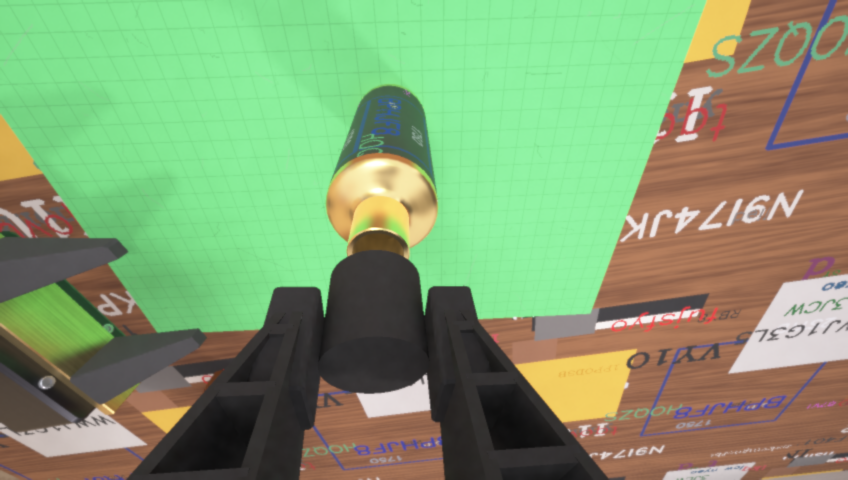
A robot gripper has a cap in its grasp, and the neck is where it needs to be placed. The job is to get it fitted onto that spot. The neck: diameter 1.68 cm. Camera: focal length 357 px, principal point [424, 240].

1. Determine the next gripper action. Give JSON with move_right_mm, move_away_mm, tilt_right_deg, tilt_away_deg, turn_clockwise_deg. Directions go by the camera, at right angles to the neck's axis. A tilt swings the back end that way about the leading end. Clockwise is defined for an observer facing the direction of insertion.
{"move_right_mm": -0.1, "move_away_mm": -0.1, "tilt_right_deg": -4, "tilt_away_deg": -5, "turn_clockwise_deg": 0}
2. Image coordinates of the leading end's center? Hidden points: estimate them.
[375, 281]
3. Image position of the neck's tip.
[378, 254]
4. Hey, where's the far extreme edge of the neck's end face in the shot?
[375, 277]
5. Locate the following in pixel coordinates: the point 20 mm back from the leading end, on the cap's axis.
[374, 355]
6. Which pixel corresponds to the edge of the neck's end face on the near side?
[380, 228]
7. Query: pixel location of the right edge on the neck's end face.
[409, 257]
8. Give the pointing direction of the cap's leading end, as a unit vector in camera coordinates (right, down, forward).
[-0.09, -0.66, 0.74]
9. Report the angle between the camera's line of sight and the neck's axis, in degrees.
39°
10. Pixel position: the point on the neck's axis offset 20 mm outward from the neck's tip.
[372, 310]
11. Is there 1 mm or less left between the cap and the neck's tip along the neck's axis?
no
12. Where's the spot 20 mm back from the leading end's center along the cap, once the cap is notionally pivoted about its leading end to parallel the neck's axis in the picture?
[369, 350]
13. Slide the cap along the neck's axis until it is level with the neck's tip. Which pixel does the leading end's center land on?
[378, 254]
